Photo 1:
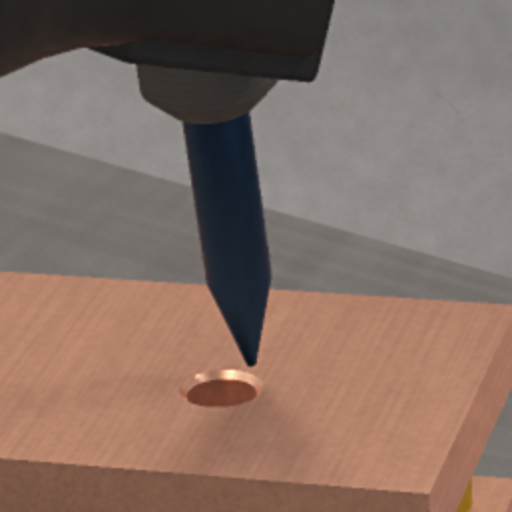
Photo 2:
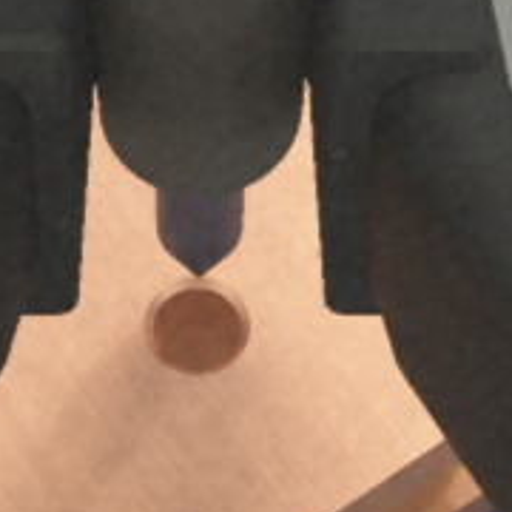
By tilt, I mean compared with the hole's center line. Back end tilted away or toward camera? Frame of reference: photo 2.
toward
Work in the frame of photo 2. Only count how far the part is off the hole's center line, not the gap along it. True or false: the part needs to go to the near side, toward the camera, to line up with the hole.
True
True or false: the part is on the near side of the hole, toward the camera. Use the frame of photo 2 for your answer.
False
